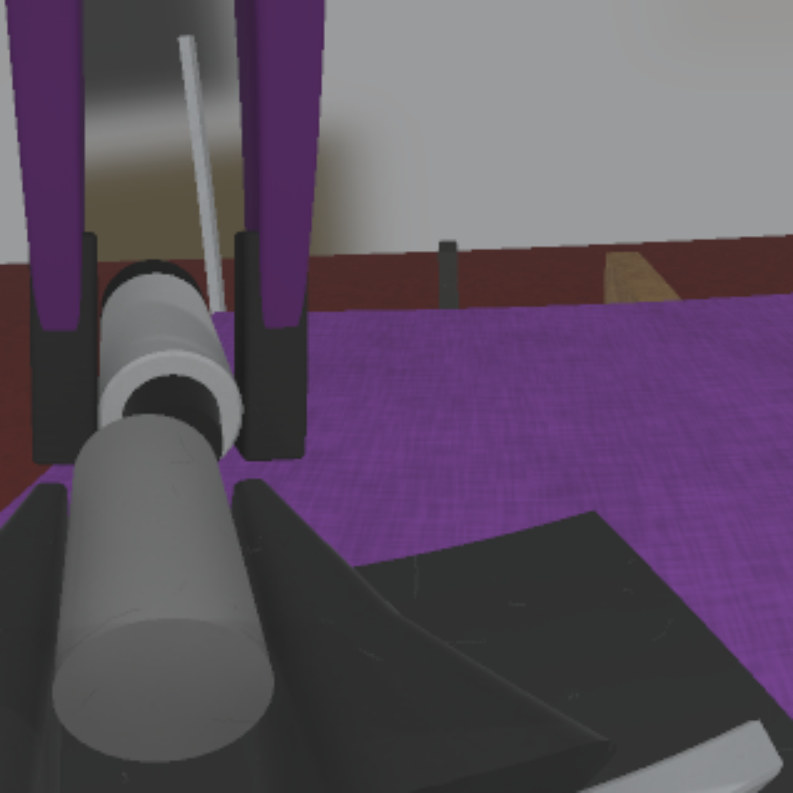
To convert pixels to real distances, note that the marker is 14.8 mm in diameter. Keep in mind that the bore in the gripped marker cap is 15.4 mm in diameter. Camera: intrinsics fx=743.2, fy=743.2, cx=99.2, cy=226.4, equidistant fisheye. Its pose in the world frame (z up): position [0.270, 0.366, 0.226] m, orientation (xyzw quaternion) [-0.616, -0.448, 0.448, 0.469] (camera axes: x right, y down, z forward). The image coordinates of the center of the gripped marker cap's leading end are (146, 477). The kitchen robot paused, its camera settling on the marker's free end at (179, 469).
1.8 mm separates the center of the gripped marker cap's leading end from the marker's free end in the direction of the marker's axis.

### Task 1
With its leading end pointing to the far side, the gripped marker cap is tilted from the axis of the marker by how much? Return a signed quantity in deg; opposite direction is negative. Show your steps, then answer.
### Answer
Leading end at (146, 477)
30 mm back along its center line: (158, 631)
If it were straight, that would be at (158, 637)
The difference has a component of 5.9 px to the near side
At about 7.32 px/mm, that's 5.9 / 7.32 = 0.8 mm
Its tail end leans asin(0.8 / 30) = 2° that way, so its leading end points to the far side
=> 2
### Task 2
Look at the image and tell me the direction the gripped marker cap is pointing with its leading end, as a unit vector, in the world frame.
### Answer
[-0.98, 0.22, 0.02]
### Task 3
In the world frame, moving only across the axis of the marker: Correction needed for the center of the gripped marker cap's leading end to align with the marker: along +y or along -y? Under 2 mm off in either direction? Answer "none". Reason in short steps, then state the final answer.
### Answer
Move right ≈ 4.4 mm, along [0.22, 0.98, 0.01]
Move to the far side ≈ 0.4 mm, along [-0.05, 0.02, -1.00]
y: 4.4 × 0.98 + 0.4 × 0.02 = 4.3 mm
=> +y
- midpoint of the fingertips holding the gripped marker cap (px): (150, 511)
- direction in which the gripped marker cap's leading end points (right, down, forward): [0.02, -0.18, 0.98]
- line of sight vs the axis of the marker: 31°
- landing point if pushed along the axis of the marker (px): (145, 470)
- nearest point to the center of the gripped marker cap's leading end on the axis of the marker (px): (180, 475)
